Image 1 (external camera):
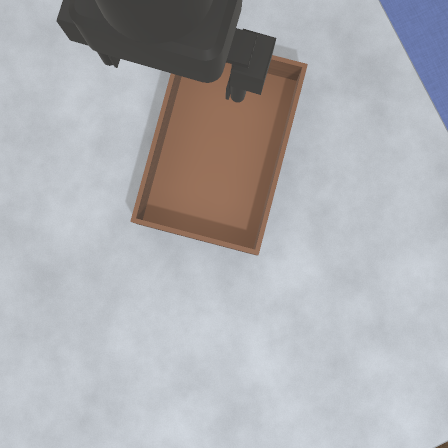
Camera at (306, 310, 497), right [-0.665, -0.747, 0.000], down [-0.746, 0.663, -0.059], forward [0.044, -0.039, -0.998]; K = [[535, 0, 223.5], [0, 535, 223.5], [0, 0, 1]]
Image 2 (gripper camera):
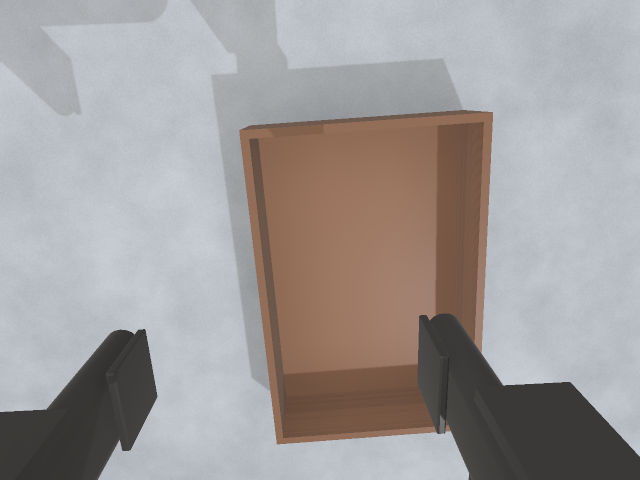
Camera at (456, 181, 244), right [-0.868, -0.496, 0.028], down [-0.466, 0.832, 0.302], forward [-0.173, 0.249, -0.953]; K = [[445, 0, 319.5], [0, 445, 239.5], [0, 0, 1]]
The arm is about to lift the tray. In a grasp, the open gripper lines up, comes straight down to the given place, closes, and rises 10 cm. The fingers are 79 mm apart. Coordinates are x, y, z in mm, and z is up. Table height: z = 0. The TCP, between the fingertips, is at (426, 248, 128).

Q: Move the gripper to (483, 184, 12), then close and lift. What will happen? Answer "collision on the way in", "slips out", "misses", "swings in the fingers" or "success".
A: misses

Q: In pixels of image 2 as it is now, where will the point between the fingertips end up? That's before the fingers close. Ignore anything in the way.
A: (256, 75)

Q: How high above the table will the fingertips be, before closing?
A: 12 mm

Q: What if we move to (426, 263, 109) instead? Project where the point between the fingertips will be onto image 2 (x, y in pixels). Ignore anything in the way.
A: (266, 360)

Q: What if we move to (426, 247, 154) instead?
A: (282, 414)

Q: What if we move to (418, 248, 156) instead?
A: (311, 436)

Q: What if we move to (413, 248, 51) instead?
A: (317, 277)
